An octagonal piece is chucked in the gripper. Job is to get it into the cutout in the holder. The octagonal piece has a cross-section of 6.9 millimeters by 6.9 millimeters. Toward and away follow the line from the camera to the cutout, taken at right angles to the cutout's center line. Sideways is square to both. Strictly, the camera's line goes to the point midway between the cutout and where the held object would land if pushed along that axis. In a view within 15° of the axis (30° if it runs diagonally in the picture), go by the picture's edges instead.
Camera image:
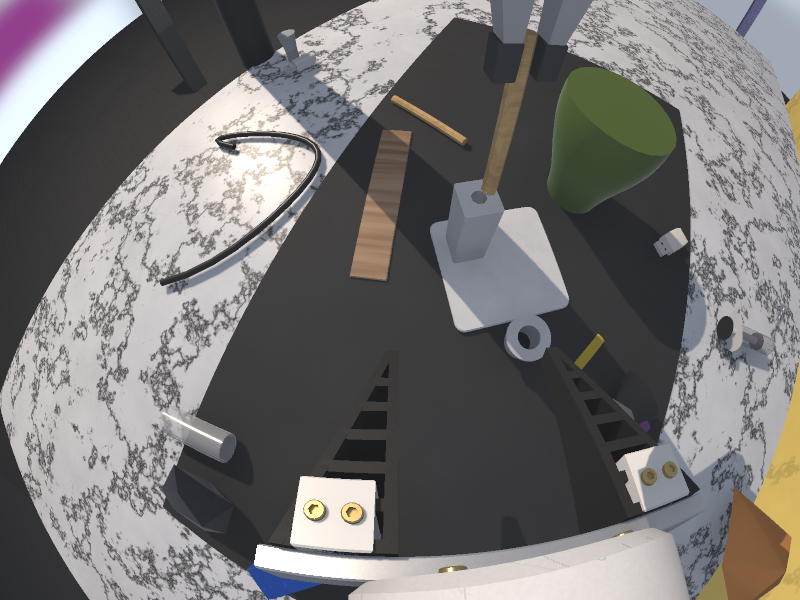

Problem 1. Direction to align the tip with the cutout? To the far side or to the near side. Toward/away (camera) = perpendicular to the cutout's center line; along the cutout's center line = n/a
Far side
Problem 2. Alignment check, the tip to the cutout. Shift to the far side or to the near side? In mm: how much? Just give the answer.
Far side, 2.0 mm
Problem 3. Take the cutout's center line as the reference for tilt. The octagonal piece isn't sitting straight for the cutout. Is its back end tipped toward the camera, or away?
Away
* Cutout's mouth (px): [479, 197]
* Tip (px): [488, 189]
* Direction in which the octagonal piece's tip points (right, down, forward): [0.02, 0.41, 0.91]
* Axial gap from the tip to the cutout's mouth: 11.1 mm
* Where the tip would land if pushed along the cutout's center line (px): [484, 202]
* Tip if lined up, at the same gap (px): [482, 184]
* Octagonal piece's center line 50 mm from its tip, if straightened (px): [512, 111]
